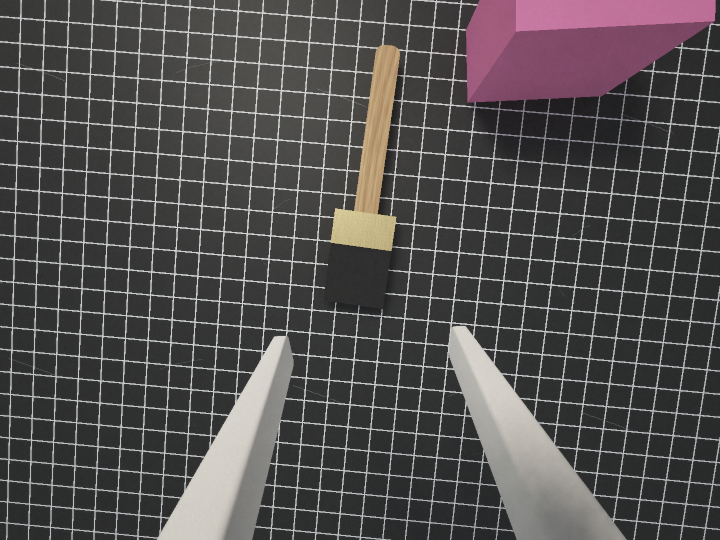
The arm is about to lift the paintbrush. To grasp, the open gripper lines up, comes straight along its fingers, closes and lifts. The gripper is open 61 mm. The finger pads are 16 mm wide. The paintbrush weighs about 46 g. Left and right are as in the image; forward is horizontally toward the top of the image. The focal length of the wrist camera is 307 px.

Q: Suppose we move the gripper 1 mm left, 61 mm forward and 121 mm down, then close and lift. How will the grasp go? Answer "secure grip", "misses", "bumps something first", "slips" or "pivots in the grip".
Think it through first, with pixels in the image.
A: Open fingertips: (326, 222) and (406, 217)
Their height above the table: 10 mm
Way in: clear.
The fingers overlap it by 7 mm from their tips.
Width at the pads: 49 mm
Once gripped, the pads press on it about 5° from head-on.
Weight: about 46 g
Center of mass: (366, 207)
The pads can hold that.
Answer: secure grip
